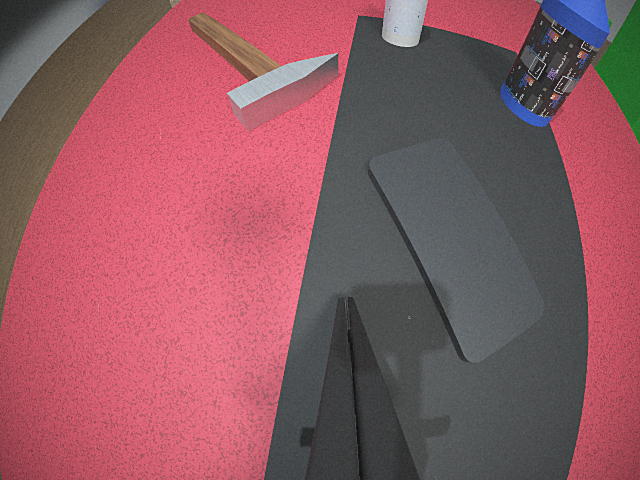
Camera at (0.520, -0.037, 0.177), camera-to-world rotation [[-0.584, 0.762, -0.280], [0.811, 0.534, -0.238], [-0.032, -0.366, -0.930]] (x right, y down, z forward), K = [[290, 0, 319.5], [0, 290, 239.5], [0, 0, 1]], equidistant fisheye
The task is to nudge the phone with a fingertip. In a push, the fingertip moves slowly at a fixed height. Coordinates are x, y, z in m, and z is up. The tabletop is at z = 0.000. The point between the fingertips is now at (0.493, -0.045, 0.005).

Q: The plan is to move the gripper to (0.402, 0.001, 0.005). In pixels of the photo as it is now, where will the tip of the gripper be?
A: (470, 229)

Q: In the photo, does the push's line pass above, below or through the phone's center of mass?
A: Through it

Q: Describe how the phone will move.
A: It slides along with almost no turn.
